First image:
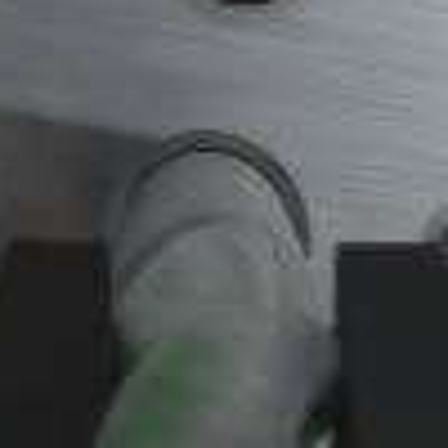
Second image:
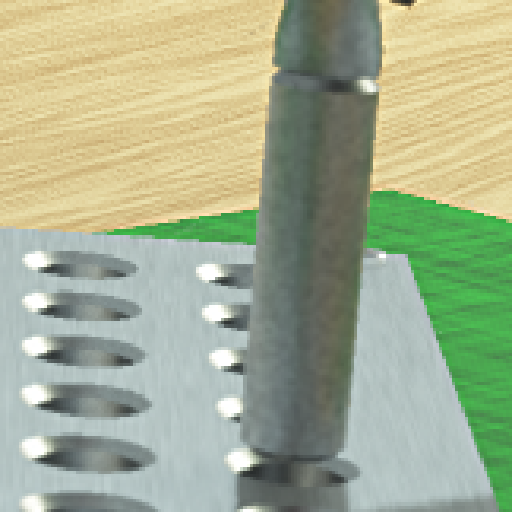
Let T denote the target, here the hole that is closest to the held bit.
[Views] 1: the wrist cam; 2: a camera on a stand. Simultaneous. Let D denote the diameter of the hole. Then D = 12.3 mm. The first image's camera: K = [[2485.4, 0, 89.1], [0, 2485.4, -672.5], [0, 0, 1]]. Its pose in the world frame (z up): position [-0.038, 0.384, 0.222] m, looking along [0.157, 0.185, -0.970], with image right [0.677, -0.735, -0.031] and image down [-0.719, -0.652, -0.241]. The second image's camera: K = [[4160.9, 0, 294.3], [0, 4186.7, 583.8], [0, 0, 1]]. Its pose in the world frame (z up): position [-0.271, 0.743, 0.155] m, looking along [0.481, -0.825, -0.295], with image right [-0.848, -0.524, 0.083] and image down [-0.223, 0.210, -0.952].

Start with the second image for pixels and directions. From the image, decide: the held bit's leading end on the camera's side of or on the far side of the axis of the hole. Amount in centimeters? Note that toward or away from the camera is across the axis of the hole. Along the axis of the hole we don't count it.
0.0 cm
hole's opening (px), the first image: (206,238)
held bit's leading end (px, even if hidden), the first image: (206,237)
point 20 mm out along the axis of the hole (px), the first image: (211,275)
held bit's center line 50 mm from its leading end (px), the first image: (220,354)
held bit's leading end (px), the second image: (291,451)
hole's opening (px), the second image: (292,466)
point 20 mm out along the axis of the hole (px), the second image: (308,286)
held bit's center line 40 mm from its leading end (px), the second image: (325,84)
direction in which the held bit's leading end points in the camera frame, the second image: [-0.09, 0.95, 0.29]
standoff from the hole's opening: 0.2 cm
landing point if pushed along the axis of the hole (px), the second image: (290,466)
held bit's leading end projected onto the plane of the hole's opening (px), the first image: (206,234)
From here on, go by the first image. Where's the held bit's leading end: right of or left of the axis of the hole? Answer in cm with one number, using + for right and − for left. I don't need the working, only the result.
0.0
